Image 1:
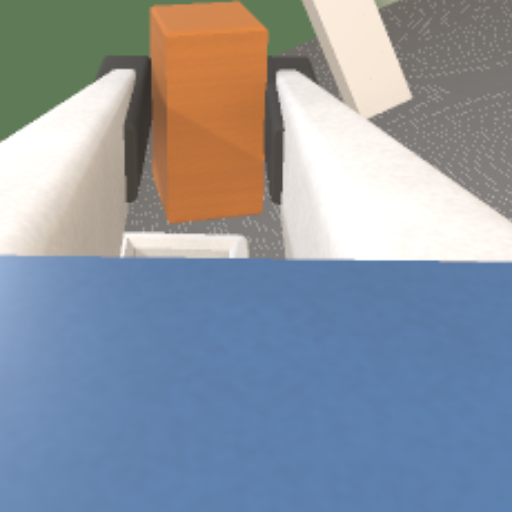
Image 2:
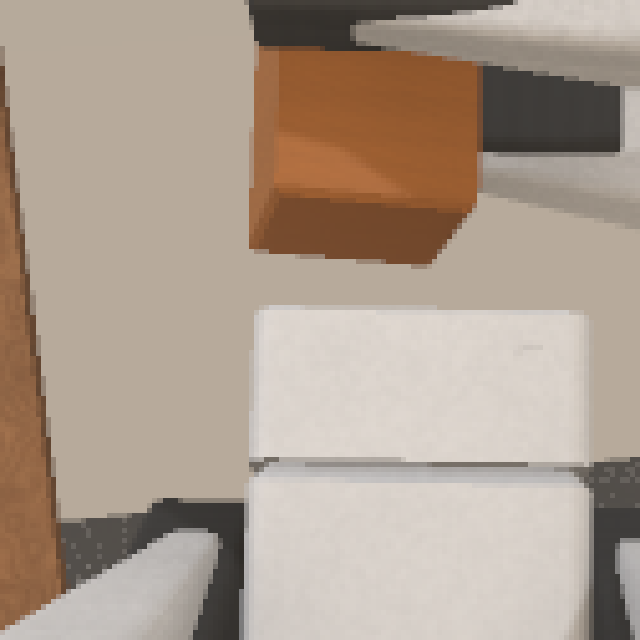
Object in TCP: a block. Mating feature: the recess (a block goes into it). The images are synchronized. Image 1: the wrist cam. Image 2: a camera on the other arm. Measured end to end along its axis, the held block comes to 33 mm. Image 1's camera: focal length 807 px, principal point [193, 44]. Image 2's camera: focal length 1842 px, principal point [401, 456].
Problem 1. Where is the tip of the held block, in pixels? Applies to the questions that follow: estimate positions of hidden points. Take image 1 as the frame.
[205, 197]
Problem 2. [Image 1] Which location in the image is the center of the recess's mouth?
[179, 270]
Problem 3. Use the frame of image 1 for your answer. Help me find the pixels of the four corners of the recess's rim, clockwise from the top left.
[134, 241], [229, 243], [231, 302], [123, 299]
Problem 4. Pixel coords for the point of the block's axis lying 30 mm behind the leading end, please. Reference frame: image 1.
[206, 34]
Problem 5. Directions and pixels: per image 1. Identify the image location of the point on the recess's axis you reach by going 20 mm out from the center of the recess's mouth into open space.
[181, 166]
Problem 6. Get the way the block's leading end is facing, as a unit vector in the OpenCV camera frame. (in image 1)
[0.00, 0.95, 0.31]
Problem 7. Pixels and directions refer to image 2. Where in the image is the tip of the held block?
[358, 232]
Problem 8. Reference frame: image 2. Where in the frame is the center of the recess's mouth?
[423, 352]
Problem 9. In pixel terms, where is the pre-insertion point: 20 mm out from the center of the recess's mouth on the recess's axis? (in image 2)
[428, 113]
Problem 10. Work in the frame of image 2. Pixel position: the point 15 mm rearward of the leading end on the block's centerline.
[363, 61]
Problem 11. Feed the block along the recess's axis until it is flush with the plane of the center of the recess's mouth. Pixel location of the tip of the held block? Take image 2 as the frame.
[354, 365]
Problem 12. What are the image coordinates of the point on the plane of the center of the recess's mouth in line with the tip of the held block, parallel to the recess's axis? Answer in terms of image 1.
[204, 252]
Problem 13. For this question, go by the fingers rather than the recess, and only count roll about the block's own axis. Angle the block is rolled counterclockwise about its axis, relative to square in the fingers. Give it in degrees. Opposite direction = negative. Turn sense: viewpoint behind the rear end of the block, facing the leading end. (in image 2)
13
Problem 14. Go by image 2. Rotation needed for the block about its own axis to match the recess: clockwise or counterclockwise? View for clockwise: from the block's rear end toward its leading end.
clockwise
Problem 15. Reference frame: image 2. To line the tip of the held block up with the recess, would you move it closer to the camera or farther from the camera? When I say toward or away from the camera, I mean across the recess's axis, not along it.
closer
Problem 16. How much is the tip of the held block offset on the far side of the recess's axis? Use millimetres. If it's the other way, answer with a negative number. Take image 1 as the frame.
6
